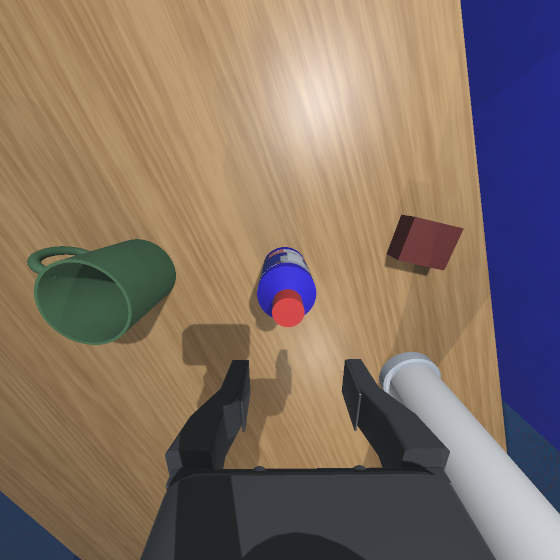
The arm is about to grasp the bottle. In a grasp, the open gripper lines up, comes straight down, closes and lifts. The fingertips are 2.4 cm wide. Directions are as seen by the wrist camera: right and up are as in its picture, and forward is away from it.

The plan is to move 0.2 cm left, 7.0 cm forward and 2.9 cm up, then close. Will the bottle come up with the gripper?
Yes.
